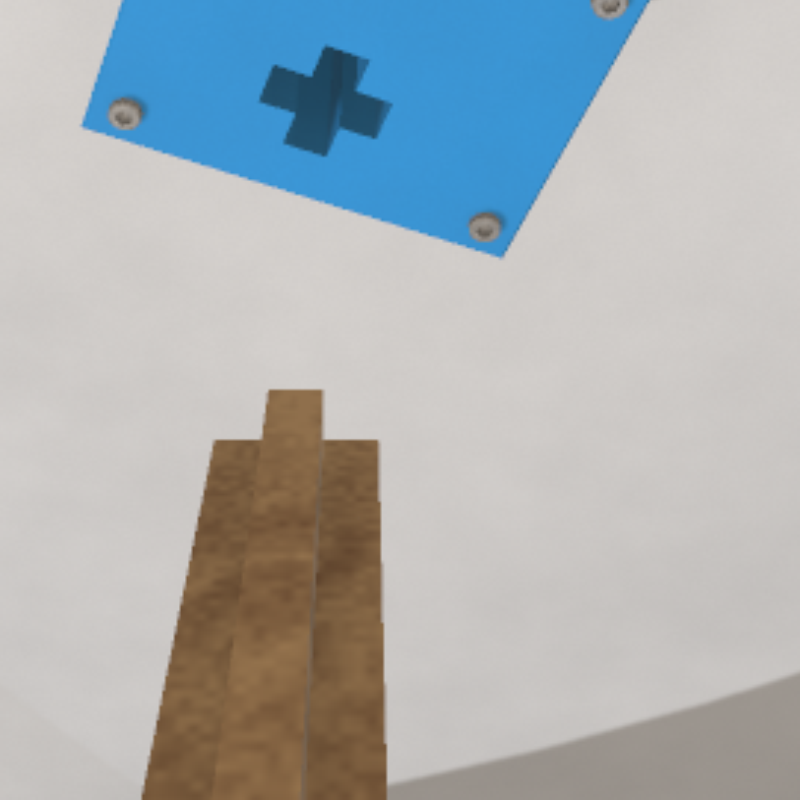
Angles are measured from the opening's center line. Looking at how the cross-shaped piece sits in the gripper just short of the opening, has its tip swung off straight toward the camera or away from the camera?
Its tip has swung 18° away from the camera.

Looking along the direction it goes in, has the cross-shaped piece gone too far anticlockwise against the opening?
Yes

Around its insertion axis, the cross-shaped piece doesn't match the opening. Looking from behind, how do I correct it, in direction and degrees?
Clockwise by 21°
